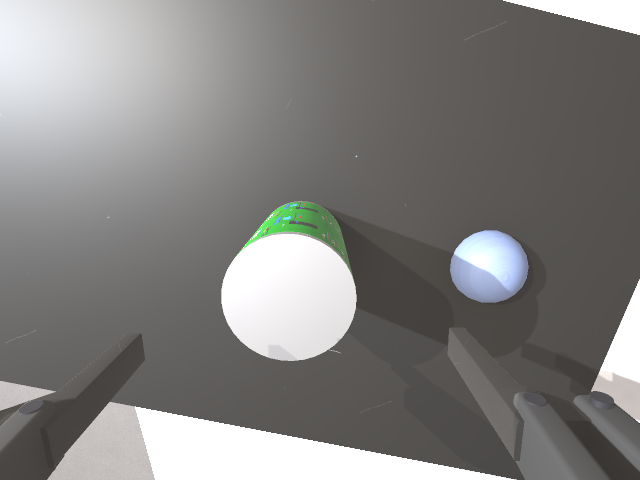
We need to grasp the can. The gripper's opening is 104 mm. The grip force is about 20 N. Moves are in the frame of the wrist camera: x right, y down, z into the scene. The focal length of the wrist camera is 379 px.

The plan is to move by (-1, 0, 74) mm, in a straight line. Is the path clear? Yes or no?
Yes
